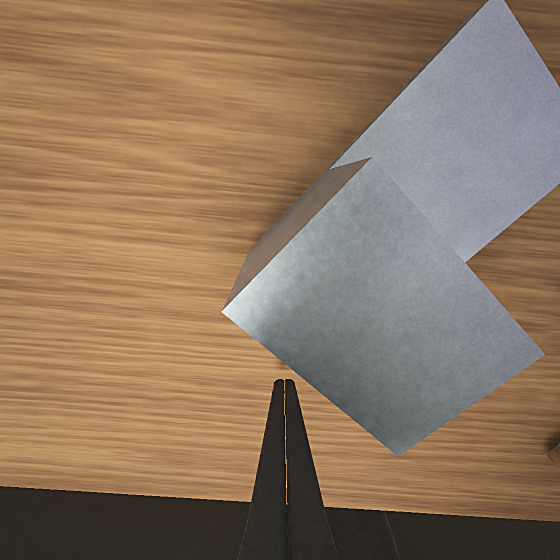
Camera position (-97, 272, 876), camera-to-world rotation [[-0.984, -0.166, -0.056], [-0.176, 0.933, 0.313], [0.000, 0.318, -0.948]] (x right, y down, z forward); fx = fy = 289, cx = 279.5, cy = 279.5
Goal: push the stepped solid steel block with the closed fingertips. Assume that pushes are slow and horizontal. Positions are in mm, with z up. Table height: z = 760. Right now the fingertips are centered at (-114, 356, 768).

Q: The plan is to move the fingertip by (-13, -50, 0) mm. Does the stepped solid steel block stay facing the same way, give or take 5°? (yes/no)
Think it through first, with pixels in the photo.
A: The push goes from (284, 382) to (338, 285).
In the photo, it goes mostly up.
The center of mass is at (381, 252). Projected to the push's height, it's at (366, 242).
The push's line passes through the center of mass.
Pushing up, through the center of mass, slides it with almost no turn.
Answer: yes

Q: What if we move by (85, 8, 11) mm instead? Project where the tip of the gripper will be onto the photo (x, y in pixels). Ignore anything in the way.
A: (75, 385)
